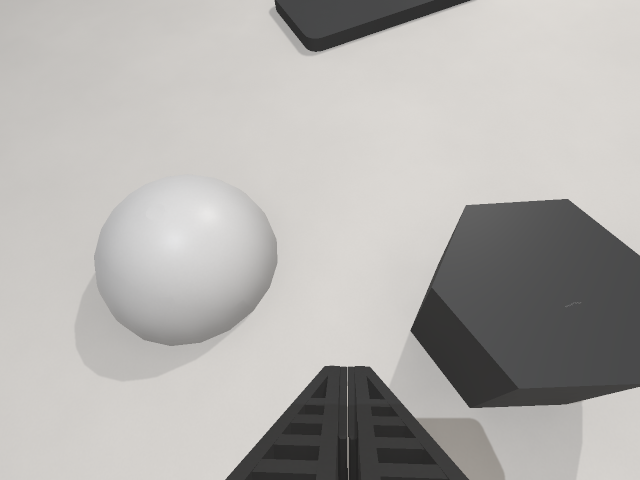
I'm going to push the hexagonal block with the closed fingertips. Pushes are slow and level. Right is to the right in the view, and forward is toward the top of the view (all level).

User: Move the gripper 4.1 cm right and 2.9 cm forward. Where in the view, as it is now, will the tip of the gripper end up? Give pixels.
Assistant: [469, 294]

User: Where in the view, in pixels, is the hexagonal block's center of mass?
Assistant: [516, 307]

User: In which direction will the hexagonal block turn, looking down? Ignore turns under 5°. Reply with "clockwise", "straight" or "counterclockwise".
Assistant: clockwise

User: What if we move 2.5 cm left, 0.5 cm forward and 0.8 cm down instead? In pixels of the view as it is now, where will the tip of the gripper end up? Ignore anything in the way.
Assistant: [267, 379]

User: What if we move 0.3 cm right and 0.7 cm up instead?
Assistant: [356, 389]

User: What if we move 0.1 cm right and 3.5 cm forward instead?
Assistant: [346, 282]

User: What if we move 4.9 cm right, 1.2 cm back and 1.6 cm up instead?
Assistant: [562, 437]
